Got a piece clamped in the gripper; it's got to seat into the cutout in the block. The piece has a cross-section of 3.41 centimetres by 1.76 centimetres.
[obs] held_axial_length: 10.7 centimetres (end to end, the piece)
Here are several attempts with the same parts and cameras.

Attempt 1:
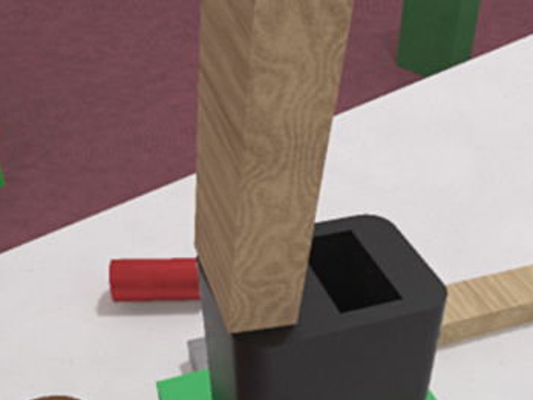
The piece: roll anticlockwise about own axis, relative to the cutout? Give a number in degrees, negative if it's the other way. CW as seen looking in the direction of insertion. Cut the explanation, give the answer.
-1
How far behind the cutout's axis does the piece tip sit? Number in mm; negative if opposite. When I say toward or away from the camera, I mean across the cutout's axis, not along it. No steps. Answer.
-11.3
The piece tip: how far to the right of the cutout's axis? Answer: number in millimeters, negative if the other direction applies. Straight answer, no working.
-27.4
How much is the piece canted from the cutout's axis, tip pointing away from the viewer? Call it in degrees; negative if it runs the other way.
+3
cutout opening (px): (346, 268)

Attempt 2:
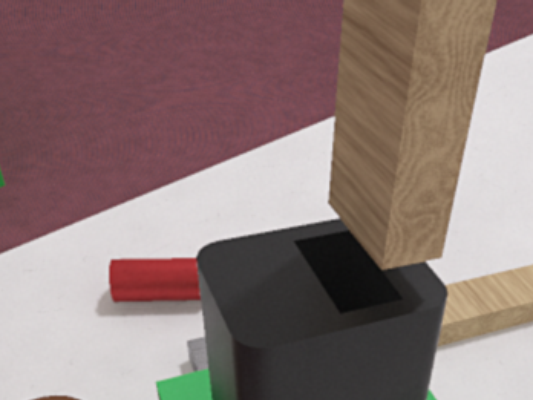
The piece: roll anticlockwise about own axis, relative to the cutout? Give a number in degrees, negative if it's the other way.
+1
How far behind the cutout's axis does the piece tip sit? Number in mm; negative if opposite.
+4.9
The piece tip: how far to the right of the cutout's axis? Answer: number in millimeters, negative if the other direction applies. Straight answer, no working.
+9.0
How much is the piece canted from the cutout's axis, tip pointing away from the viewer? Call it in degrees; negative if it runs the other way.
-2
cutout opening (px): (346, 268)

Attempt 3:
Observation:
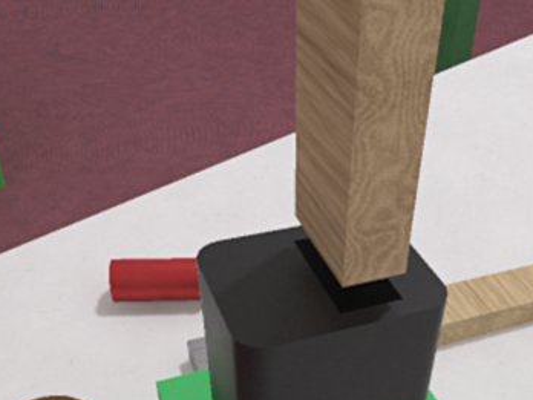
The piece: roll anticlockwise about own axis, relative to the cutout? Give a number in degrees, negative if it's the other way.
0
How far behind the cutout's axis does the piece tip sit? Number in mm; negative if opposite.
0.0
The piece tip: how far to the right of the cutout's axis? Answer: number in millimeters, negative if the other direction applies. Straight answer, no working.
0.0
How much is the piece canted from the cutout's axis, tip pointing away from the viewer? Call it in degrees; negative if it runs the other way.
0
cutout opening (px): (346, 268)

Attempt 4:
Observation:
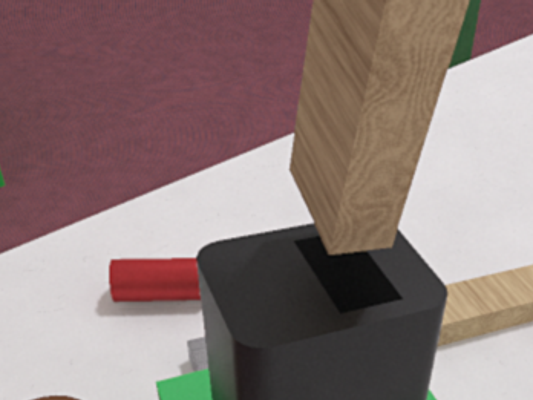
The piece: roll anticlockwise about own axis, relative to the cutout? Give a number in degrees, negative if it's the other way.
-2
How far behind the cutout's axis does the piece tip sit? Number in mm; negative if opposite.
+7.3
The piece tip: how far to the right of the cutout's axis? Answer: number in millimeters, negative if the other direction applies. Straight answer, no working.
-3.1
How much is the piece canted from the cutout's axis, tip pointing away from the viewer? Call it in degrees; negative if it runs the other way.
+7
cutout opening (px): (346, 268)

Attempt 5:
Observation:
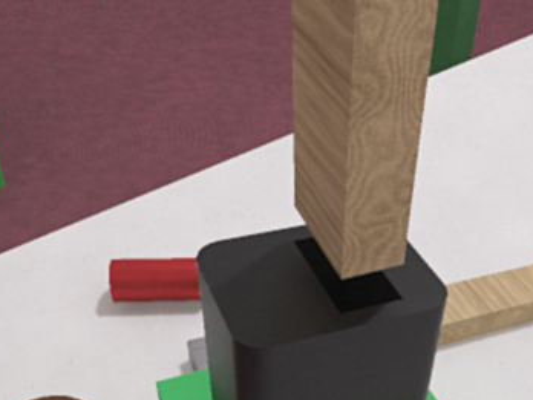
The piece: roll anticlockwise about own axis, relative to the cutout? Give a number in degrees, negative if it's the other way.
0
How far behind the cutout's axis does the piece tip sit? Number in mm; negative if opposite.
+3.0
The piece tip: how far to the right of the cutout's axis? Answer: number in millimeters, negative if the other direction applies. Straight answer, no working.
-0.5
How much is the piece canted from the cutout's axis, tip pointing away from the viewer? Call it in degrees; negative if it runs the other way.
+2
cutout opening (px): (346, 268)

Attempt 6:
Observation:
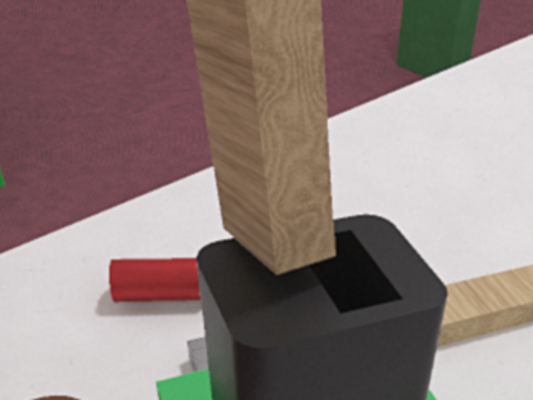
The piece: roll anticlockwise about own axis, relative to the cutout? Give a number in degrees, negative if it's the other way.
+8
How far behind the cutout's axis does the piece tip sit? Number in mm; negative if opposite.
+6.5
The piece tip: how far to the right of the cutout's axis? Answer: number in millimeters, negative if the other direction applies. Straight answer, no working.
-19.4
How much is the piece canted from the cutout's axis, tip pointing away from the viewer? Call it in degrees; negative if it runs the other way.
-8
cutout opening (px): (346, 268)

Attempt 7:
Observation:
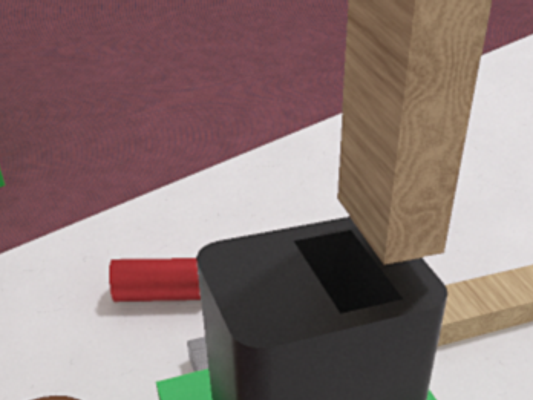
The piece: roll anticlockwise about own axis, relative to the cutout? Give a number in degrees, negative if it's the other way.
-2
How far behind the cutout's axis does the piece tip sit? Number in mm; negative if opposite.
+9.9
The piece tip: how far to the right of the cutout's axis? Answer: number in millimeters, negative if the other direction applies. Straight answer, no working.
+10.6
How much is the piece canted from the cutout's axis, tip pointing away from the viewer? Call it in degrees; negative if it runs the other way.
-1
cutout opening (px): (346, 268)
